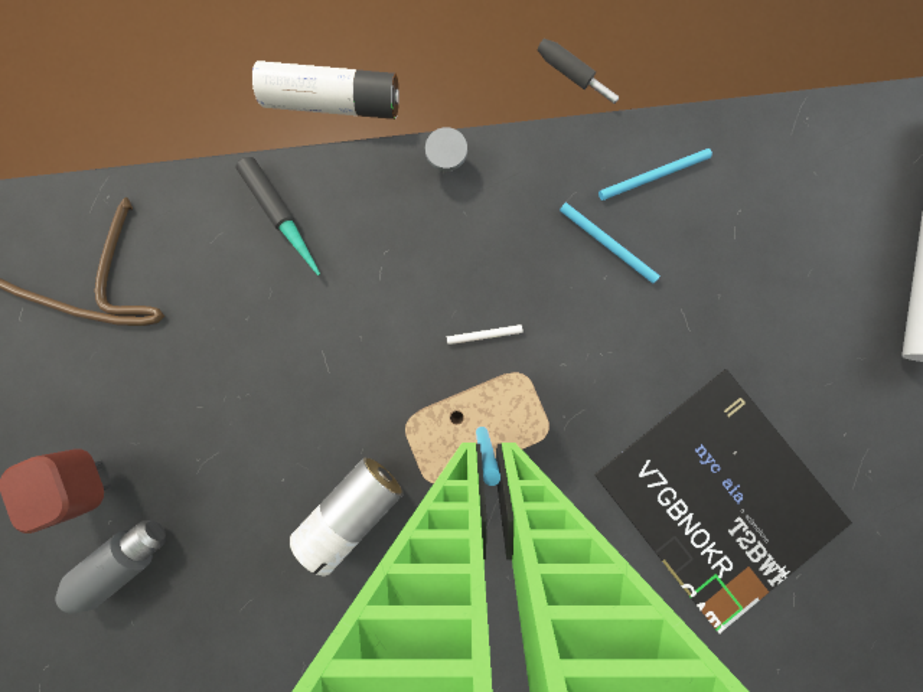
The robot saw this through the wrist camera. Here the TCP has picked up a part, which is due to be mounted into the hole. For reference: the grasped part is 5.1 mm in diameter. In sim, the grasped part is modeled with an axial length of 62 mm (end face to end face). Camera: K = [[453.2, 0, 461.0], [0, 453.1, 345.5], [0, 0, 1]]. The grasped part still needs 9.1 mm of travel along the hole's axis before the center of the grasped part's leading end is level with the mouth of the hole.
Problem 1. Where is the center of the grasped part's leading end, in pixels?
[481, 432]
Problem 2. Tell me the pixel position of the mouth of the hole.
[456, 418]
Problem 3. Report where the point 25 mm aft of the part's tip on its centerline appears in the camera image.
[485, 446]
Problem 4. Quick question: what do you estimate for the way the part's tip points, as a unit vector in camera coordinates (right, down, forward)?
[0.00, -0.02, 1.00]
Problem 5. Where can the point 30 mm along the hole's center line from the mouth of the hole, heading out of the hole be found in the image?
[456, 425]
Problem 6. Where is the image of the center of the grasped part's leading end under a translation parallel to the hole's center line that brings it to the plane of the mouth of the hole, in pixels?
[481, 429]
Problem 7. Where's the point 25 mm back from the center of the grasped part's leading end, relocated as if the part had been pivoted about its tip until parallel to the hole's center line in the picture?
[485, 440]
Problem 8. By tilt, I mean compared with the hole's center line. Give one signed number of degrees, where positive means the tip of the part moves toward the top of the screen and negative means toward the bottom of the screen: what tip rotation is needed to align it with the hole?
-5.0
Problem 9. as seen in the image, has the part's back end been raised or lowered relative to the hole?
it's been lowered.
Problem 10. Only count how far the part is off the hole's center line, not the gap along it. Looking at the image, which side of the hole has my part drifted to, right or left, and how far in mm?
Right, 11 mm
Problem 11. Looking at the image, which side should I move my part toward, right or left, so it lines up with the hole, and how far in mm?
Left, 11 mm
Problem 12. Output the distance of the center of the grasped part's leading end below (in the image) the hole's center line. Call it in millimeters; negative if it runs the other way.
+5
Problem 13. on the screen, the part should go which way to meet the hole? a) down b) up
b
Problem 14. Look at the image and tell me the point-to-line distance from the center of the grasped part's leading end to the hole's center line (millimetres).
12
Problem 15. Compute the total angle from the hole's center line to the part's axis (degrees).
5.0
